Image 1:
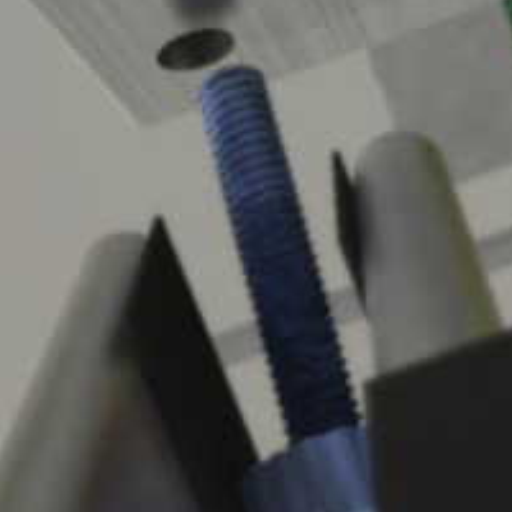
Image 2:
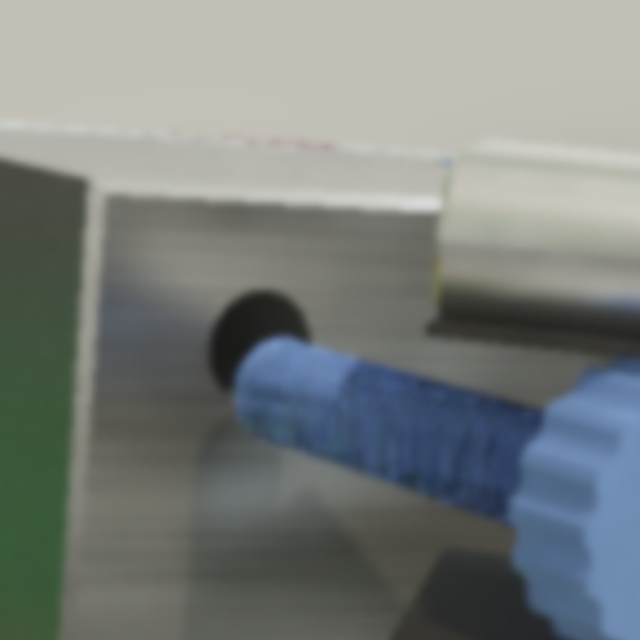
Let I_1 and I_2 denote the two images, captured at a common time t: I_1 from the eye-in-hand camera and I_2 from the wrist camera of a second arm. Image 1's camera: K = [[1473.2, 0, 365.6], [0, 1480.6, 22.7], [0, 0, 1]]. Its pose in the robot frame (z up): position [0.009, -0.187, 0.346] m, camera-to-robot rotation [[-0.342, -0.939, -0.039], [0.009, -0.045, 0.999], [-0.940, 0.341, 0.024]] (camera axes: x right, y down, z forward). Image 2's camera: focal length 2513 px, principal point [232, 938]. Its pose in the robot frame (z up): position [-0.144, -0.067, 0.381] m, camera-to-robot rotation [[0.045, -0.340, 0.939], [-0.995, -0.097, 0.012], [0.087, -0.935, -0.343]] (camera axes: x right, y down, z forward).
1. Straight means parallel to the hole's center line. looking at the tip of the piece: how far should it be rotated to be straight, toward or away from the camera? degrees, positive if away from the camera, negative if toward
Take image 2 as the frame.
+3.5°
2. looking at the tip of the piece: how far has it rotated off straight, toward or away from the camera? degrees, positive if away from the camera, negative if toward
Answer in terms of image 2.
-3.5°
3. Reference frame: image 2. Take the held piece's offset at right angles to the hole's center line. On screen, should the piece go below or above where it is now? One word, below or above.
above
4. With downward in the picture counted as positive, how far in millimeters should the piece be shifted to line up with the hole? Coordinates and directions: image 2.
-1.9 mm
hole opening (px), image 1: [196, 50]
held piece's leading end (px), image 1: [229, 83]
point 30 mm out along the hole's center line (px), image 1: [293, 392]
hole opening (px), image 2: [260, 348]
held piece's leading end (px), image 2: [276, 390]
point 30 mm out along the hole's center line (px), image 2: [541, 440]
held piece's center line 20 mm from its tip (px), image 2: [478, 452]
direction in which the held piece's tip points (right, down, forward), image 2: [-0.51, -0.33, 0.80]
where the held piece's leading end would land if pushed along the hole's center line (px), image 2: [247, 379]
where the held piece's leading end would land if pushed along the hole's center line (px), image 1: [218, 45]
